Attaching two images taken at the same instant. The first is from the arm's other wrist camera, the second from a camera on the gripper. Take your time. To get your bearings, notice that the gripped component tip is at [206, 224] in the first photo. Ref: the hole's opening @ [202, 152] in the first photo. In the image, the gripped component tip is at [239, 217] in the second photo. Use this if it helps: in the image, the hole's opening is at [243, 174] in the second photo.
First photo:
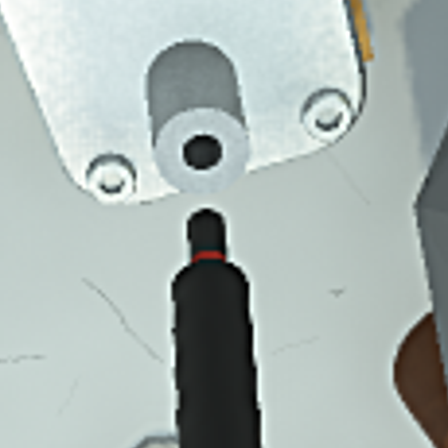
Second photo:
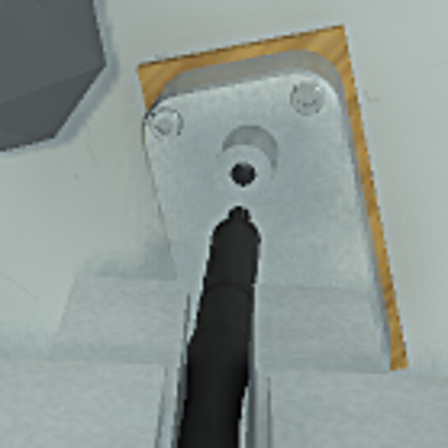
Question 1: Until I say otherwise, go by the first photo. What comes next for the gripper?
Tilt the gripped component's tail end 3° to the right, pivoting on its tip. Shift the gripped component 0.7 mm to the right and 2.4 mm away from the viewer. Then slide it straight in.
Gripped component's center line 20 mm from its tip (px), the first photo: [214, 348]
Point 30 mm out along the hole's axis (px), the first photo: [228, 320]
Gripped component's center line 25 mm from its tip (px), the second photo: [231, 271]
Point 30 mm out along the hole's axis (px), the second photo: [225, 228]
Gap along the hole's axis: 17.1 mm
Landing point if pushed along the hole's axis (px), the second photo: [248, 187]
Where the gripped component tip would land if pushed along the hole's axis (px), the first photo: [192, 133]

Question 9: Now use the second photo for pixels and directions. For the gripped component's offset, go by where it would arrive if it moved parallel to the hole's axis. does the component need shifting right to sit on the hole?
no
